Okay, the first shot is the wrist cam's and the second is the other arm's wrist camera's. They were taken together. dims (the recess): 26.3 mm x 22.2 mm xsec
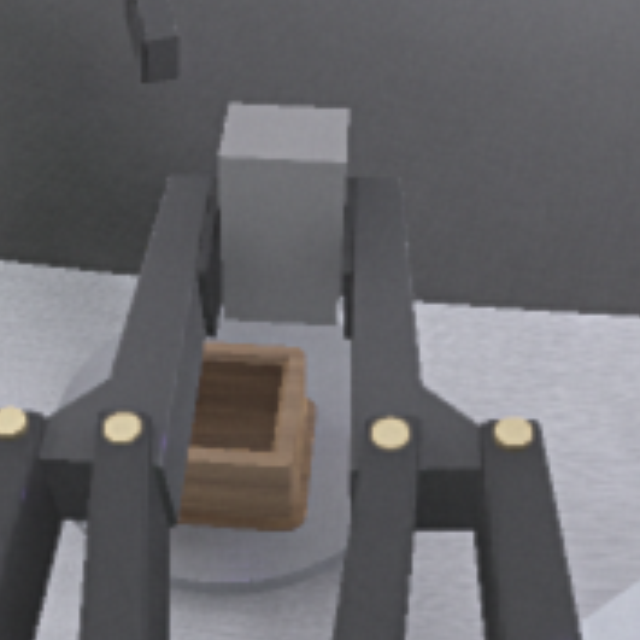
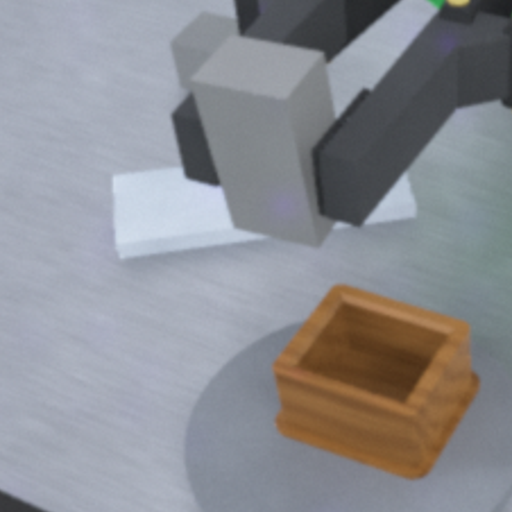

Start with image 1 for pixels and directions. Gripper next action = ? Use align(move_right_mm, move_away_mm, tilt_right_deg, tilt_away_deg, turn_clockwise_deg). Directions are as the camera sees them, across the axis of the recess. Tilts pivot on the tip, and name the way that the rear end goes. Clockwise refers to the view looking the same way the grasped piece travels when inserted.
align(-14.9, 3.6, -2, -2, 2)
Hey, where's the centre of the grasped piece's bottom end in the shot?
[283, 293]
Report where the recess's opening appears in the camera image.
[210, 398]
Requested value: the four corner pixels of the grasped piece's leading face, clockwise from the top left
[232, 262], [339, 268], [337, 326], [223, 320]
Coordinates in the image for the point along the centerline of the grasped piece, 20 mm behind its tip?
[284, 200]
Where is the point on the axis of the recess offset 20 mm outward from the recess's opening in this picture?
[200, 326]
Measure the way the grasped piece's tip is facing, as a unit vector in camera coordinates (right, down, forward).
[-0.06, 0.84, 0.54]
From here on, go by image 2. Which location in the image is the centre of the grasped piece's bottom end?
[292, 215]
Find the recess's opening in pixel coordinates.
[372, 346]
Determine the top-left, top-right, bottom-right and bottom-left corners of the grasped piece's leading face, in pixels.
[268, 183], [351, 201], [318, 248], [233, 228]
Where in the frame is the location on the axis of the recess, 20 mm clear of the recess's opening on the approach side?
[364, 276]
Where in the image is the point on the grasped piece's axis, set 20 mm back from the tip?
[272, 129]
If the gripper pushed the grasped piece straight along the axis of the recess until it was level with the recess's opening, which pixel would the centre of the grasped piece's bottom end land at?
[312, 324]
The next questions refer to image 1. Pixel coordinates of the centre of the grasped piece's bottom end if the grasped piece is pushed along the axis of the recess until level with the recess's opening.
[288, 406]
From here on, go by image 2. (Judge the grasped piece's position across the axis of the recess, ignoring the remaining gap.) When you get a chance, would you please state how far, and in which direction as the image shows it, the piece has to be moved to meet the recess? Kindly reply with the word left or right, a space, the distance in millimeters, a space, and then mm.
right 12.3 mm
